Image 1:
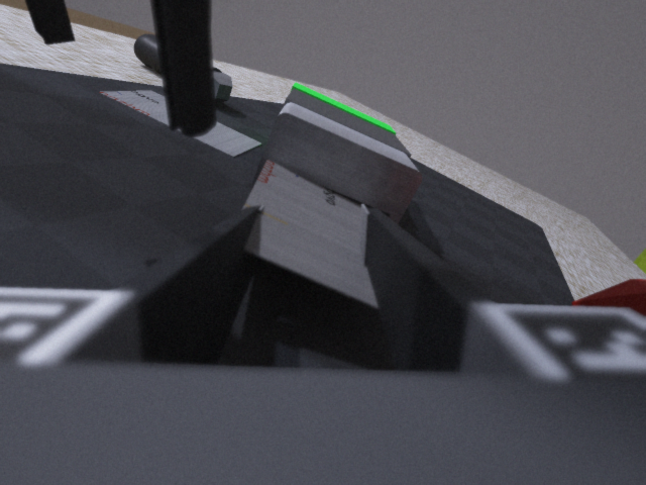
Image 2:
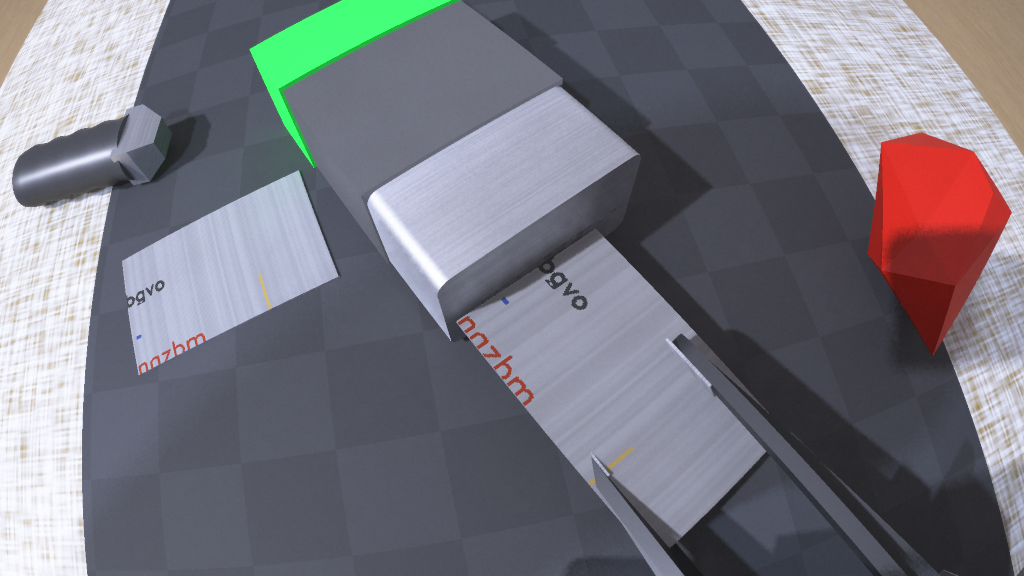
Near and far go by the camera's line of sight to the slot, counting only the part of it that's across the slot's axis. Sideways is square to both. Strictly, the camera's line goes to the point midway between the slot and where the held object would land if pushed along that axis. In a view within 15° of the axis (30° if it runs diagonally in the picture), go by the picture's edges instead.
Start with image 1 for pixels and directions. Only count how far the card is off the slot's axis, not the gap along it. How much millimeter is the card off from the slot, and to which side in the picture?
9.0 mm to the left

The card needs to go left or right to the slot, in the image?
Right

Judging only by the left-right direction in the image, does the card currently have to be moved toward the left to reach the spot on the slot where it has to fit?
No

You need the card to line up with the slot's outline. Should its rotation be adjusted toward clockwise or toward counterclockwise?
It should be adjusted toward counterclockwise.

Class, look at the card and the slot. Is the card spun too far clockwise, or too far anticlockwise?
clockwise

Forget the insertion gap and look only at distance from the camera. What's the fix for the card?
Move it away from the camera.

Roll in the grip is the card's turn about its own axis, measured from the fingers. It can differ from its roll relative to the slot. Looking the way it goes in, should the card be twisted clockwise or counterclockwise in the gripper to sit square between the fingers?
It should be twisted counterclockwise in the gripper.

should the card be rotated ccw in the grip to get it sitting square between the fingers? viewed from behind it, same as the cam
yes

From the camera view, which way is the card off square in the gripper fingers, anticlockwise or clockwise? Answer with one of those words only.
clockwise
